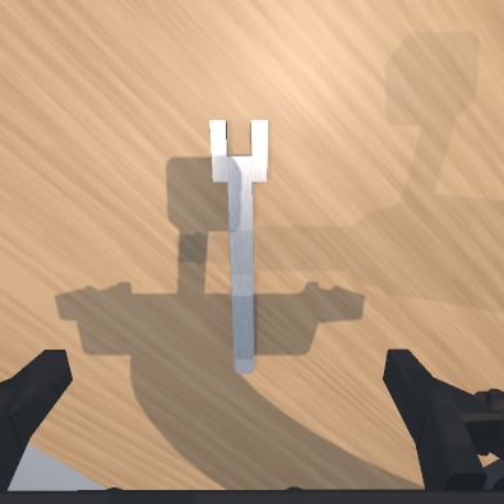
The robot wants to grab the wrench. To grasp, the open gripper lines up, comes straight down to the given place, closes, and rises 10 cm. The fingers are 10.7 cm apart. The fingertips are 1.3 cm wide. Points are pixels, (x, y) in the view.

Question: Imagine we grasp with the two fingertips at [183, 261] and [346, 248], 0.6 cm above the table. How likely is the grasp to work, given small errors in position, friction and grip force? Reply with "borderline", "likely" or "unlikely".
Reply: likely
